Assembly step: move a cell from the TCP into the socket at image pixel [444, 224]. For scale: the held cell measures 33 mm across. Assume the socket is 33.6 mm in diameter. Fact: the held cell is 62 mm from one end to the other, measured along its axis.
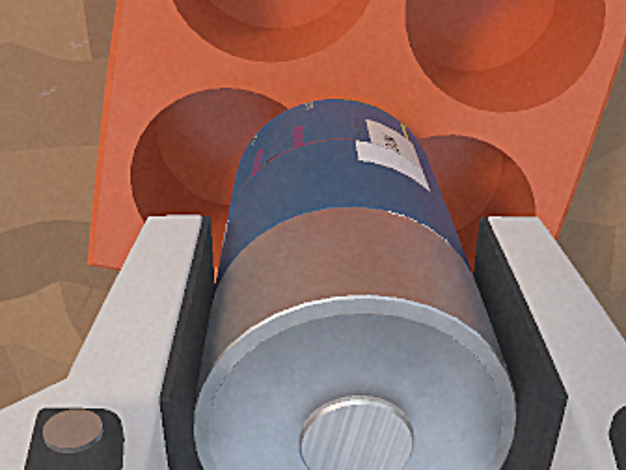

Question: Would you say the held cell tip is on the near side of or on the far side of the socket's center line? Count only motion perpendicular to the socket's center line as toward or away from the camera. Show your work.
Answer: Leading end at [334, 193], socket at [444, 224]
Gap along the axis ≈ 4.2 mm
Pushed straight in, it lands at [333, 183]
Its miss has a component of 66.3 px to the near side
Scale that way ≈ 5.25 px/mm
Offset = 66.3 / 5.25 = 12.6 mm
Answer: near side
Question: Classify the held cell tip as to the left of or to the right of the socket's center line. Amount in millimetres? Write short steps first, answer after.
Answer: Leading end at [334, 193], socket at [444, 224]
Gap along the axis ≈ 4.2 mm
Pushed straight in, it lands at [333, 183]
Its miss has a component of 98.1 px left
Scale that way ≈ 5.77 px/mm
Offset = 98.1 / 5.77 = 17.0 mm
Answer: left, 17.0 mm
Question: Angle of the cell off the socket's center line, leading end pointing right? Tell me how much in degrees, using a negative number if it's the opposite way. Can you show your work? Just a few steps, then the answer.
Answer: Leading end at [334, 193]
50 mm back along its center line: [350, 374]
If it were straight, that would be at [351, 374]
The difference has a component of 0.7 px left
At about 8.96 px/mm, that's 0.7 / 8.96 = 0.1 mm
Its back end leans asin(0.1 / 50) = 0° that way
Answer: 0
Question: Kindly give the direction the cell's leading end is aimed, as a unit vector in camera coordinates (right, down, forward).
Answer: [0.00, -0.51, 0.86]
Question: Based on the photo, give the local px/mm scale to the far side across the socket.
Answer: 5.1
